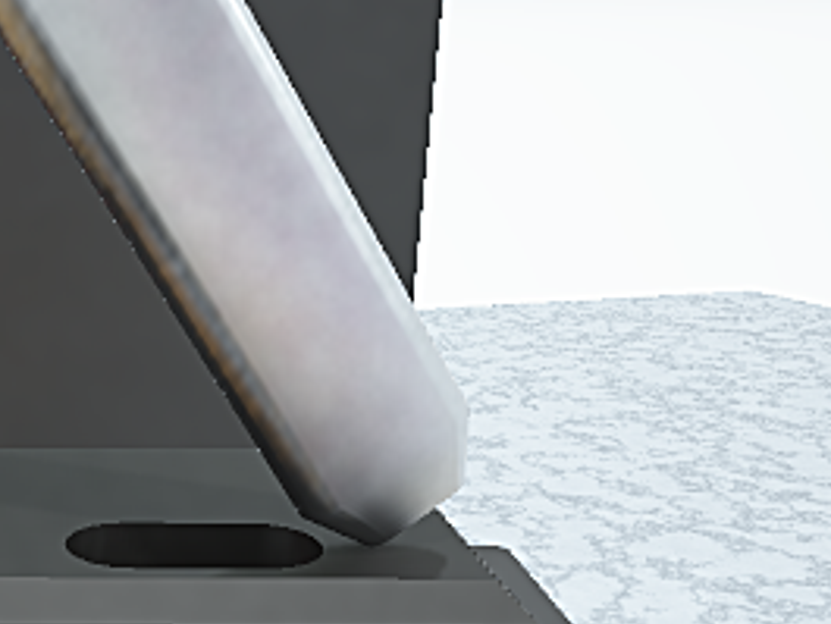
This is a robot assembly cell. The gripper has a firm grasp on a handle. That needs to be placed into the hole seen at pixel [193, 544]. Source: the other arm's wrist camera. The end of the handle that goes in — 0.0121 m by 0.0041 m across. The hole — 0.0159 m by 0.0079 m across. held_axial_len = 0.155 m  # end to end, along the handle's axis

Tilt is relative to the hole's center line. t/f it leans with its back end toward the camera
true
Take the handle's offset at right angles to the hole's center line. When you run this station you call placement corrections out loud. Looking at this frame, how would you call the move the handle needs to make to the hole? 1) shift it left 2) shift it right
1
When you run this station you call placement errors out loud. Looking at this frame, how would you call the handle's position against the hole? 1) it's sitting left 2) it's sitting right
2
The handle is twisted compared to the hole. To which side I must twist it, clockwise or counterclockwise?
Clockwise
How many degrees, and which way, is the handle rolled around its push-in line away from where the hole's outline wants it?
13° counterclockwise.
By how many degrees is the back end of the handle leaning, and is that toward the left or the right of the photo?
32°, toward the left.
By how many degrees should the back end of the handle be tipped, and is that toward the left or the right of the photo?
32°, toward the right.
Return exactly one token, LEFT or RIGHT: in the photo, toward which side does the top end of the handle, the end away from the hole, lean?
LEFT
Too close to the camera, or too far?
Too far.
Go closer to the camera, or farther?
Closer.
